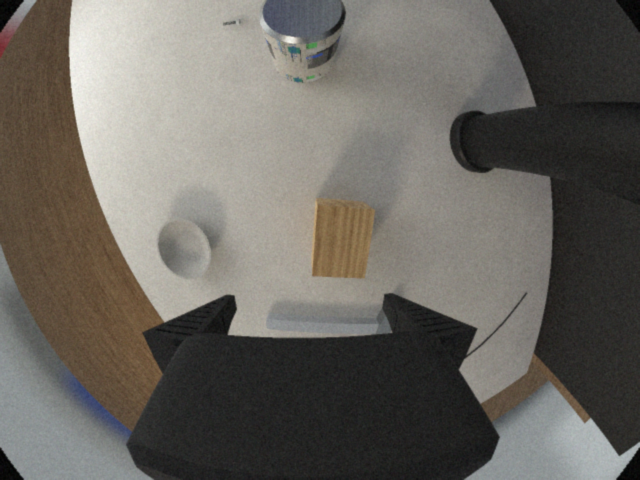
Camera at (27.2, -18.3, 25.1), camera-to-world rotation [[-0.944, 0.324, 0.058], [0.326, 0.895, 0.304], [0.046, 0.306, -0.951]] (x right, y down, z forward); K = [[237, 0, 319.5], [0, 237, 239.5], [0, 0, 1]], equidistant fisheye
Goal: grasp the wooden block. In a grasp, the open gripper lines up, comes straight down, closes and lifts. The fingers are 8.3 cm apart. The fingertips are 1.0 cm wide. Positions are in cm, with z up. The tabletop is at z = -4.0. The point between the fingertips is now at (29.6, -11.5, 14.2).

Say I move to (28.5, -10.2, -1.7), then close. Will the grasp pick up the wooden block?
No.
